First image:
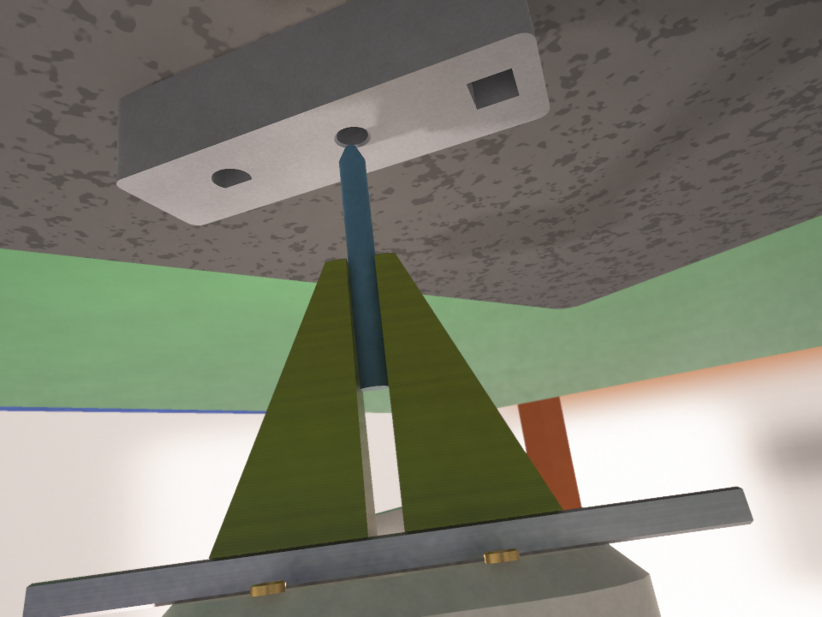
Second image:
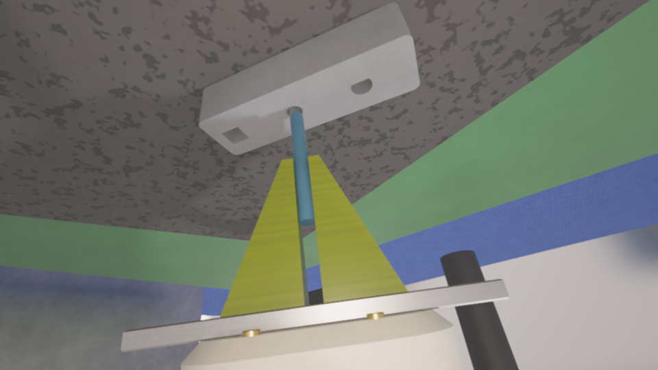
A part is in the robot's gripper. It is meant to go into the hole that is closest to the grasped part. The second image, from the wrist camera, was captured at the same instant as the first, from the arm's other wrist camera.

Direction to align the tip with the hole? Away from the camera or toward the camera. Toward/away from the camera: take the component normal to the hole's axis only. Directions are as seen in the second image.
away
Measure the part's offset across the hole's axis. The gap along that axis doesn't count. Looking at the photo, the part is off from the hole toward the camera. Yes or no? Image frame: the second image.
Yes
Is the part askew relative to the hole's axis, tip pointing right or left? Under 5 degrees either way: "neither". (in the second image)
neither
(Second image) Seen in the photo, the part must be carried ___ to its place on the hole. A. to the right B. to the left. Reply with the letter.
B
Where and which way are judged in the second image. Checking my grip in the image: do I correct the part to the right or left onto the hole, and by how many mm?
Left, 1 mm
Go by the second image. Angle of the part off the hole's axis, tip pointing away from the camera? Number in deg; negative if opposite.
1
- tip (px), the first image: (350, 148)
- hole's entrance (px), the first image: (352, 137)
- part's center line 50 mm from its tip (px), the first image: (372, 363)
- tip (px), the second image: (296, 112)
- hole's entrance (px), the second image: (294, 112)
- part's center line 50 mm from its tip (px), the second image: (306, 209)
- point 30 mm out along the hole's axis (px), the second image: (299, 165)
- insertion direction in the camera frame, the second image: [-0.12, -0.86, 0.50]
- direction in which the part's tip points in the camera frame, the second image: [-0.13, -0.85, 0.51]
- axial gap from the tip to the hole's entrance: 1 mm
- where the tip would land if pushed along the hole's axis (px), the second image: (295, 109)
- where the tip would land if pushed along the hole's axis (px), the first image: (350, 142)
